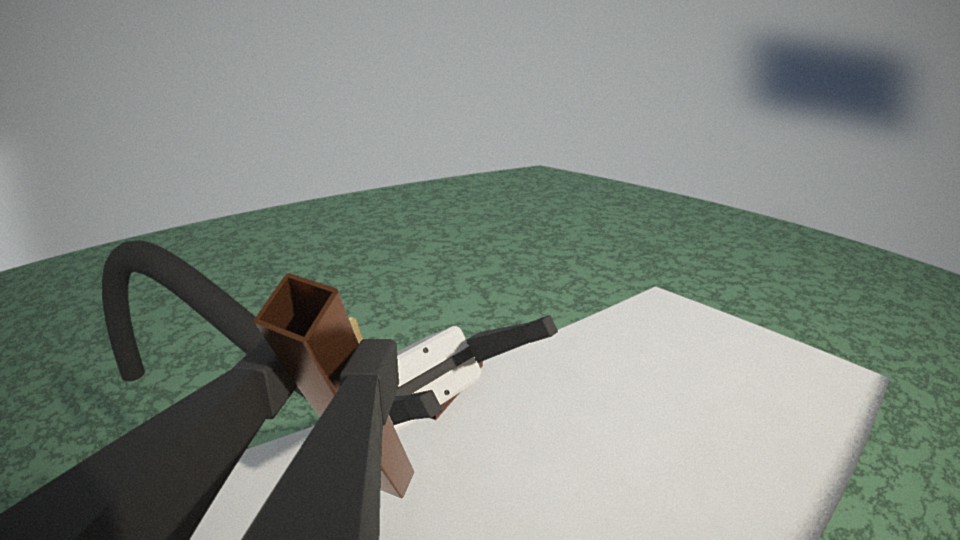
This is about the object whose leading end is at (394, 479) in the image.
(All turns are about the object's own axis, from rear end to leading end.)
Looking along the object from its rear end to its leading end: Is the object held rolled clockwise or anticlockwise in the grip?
clockwise
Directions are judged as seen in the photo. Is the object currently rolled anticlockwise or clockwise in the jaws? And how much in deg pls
clockwise, 20°
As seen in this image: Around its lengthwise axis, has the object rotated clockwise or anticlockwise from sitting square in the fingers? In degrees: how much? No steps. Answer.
clockwise, 20°
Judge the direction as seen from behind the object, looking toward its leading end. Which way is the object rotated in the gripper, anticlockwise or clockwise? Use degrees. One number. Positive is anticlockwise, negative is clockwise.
-20
